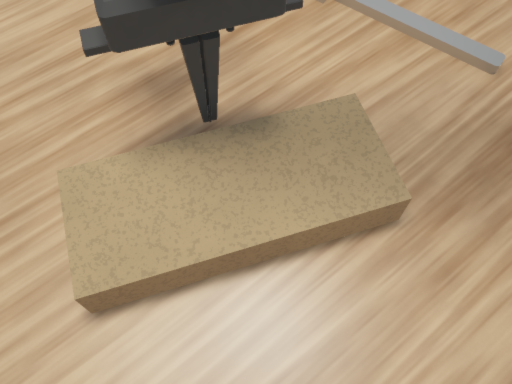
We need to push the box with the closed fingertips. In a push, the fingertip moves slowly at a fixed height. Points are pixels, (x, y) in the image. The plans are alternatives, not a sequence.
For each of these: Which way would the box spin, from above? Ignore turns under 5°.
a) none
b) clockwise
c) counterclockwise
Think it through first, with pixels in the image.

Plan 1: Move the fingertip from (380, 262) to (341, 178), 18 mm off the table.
Center of mass: (232, 195)
Looking along the push, its line passes 73 mm right of the center of mass.
Pushing on the right turns it counterclockwise.
Answer: c

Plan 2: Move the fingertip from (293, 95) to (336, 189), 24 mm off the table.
Center of mass: (232, 195)
Looking along the push, its line passes 65 mm left of the center of mass.
Pushing on the left turns it clockwise.
Answer: b

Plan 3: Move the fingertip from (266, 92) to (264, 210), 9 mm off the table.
Center of mass: (232, 195)
Looking along the push, its line passes 21 mm left of the center of mass.
Pushing on the left turns it clockwise.
Answer: b
